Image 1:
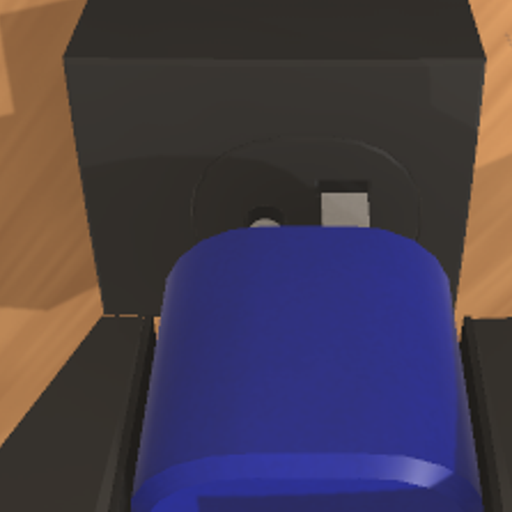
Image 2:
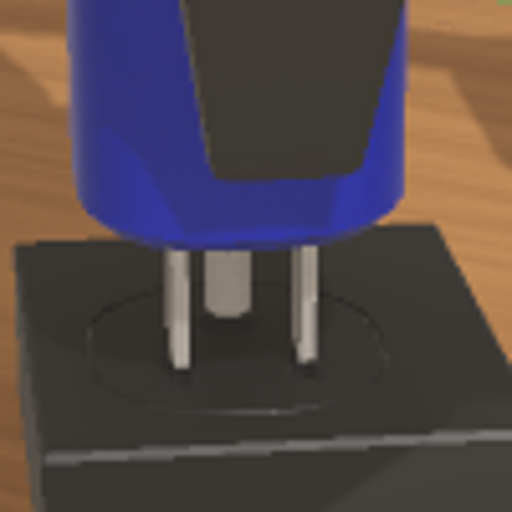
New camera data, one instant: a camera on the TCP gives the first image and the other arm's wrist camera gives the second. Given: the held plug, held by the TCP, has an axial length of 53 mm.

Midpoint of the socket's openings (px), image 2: [234, 345]
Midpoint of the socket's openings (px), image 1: [306, 222]
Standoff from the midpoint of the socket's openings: 1.5 mm
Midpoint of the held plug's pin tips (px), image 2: [234, 332]
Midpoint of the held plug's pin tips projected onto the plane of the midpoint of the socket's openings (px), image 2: [234, 346]
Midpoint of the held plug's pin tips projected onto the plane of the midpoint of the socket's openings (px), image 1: [307, 222]
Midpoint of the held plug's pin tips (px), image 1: [307, 229]

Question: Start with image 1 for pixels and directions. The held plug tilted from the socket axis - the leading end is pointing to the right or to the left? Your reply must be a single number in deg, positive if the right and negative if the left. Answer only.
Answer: 0

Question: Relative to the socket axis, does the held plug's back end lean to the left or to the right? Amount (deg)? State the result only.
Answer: 0°
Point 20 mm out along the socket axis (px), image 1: [305, 322]
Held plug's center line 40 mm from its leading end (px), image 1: [306, 457]
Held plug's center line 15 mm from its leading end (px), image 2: [234, 196]
